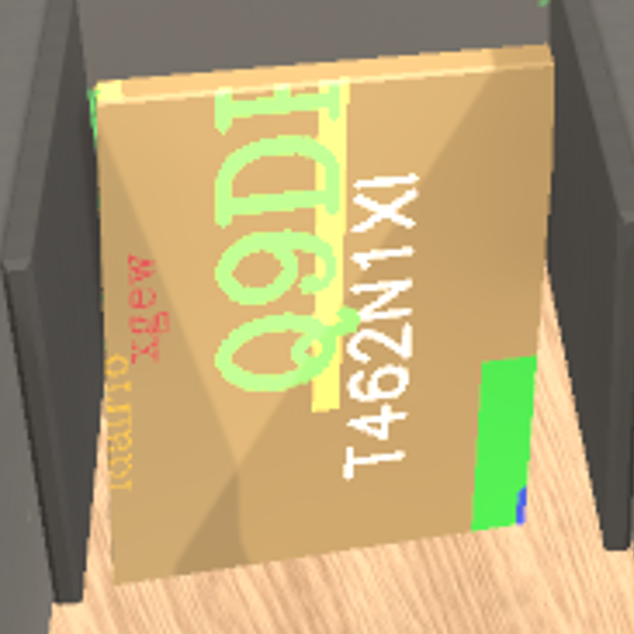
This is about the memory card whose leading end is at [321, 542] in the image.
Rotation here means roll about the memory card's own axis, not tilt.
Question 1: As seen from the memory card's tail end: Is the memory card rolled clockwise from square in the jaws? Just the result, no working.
no
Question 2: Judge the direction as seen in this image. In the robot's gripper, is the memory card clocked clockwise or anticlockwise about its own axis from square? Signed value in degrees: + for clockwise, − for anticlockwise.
-7
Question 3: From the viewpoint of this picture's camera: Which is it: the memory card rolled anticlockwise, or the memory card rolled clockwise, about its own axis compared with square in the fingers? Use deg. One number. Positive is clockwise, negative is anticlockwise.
-7
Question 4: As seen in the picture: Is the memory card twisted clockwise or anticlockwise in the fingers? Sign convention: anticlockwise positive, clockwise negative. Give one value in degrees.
7
